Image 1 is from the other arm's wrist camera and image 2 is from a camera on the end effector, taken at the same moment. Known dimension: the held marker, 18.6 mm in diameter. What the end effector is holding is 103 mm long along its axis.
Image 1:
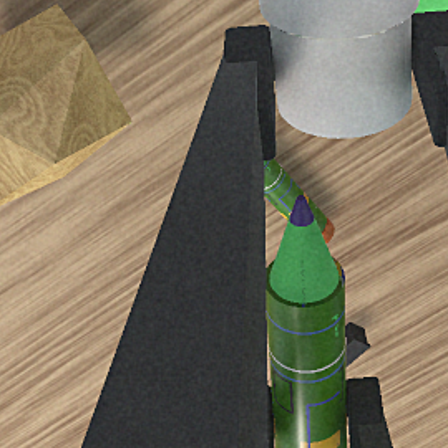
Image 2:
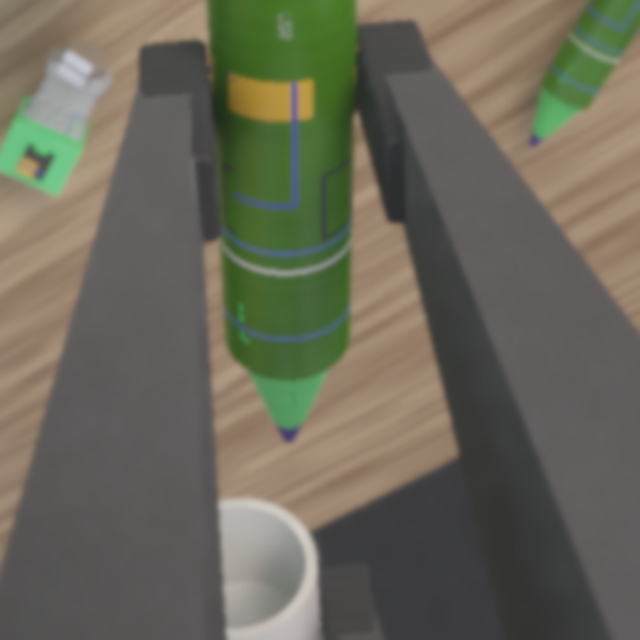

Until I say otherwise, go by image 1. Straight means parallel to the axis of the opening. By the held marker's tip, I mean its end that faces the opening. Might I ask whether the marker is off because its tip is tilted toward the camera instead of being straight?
No
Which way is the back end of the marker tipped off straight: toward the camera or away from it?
The back end is tipped toward the camera.
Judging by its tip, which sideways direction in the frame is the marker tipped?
Right
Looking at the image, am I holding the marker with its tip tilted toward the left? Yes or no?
No
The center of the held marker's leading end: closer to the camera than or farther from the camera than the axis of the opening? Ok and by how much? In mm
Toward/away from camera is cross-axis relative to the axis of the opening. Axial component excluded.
1.6 mm farther
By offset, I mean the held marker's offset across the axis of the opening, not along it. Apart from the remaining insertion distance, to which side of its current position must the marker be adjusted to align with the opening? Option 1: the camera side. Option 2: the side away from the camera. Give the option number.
1
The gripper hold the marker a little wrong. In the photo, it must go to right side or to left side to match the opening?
Right side
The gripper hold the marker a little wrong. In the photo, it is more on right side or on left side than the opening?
Left side
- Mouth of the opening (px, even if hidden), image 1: (344, 98)
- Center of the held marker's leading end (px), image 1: (300, 197)
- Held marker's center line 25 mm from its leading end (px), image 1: (304, 284)
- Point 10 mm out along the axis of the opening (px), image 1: (346, 139)
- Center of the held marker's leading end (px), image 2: (289, 438)
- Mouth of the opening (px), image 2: (236, 564)
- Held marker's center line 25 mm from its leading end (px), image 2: (287, 321)
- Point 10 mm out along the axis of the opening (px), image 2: (231, 524)
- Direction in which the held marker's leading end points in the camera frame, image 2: [0.03, 0.85, 0.52]
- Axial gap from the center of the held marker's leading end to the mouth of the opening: 26.0 mm
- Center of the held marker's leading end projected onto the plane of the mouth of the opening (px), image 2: (297, 549)
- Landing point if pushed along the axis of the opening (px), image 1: (291, 97)
